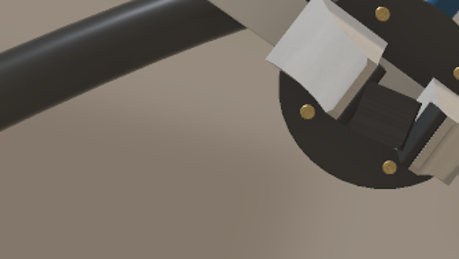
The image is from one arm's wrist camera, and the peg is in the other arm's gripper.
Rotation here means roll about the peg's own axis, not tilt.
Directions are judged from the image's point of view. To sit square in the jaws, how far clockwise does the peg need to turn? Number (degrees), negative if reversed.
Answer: 14
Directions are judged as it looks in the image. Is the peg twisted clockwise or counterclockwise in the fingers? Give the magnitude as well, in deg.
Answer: Counterclockwise, 14°
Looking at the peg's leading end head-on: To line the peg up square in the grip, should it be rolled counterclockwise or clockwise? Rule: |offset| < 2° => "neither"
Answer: Clockwise
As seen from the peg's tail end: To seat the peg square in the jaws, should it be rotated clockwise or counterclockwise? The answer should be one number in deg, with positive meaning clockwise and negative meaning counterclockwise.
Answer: -14
